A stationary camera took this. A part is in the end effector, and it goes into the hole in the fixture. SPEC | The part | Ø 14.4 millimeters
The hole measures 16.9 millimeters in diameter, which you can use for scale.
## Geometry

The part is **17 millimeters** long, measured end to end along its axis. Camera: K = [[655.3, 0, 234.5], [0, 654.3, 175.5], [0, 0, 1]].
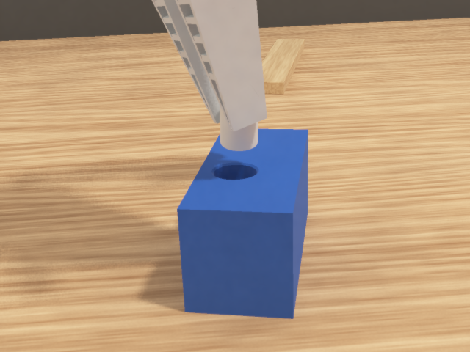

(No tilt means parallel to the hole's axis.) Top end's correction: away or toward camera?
away
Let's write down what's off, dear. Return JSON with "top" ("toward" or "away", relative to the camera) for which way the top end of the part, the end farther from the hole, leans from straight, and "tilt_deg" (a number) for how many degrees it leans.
{"top": "toward", "tilt_deg": 11}
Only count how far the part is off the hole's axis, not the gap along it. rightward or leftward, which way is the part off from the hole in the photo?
rightward
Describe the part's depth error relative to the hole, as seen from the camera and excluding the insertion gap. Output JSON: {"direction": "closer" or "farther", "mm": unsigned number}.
{"direction": "farther", "mm": 1.8}
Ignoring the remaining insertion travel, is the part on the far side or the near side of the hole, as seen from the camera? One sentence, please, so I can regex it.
It is on the far side.
